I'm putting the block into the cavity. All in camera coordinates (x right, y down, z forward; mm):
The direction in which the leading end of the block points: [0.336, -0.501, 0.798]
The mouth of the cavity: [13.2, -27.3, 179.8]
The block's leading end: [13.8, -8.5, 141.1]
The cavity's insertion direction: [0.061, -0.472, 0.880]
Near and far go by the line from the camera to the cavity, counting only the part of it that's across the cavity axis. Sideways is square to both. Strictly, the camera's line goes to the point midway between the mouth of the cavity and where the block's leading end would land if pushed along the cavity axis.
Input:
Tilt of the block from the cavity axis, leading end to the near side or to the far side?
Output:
near side

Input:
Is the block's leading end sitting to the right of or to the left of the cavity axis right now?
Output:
right

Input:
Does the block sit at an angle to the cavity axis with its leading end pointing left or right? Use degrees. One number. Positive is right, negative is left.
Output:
16

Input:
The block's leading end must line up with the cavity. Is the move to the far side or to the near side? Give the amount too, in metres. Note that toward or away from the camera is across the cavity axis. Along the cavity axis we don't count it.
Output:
far side, 0.0015 m
